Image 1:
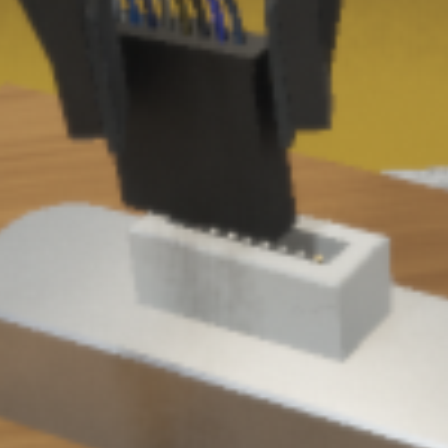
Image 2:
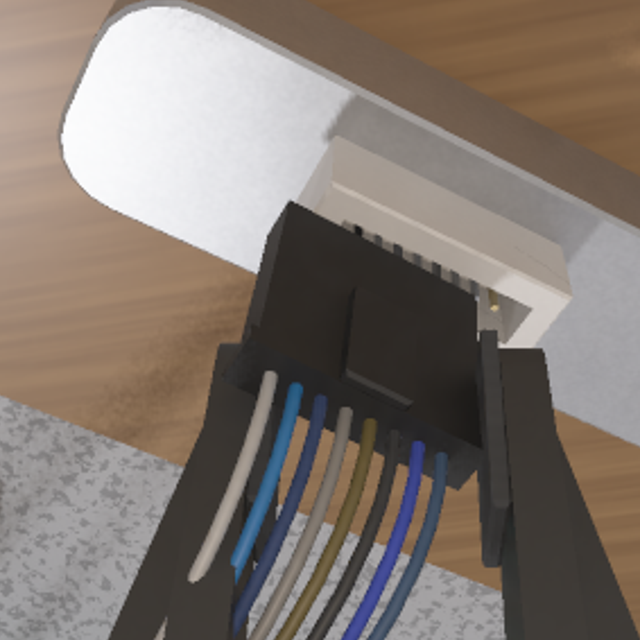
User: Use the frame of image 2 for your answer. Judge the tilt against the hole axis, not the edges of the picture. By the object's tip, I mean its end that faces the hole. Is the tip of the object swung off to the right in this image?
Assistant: Yes.
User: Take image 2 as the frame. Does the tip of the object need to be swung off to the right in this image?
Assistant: No.
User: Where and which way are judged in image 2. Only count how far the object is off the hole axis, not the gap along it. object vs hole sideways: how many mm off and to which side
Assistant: 5.9 mm, left
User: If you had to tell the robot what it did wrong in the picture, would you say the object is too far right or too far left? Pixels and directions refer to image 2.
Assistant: I'd say it's too far left.
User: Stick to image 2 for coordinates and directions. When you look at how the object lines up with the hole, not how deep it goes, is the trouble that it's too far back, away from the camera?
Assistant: No
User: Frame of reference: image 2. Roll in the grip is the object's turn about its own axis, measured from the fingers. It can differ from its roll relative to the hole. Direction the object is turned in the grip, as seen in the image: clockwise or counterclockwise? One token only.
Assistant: clockwise
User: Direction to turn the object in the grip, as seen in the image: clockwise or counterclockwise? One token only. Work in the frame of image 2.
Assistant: counterclockwise
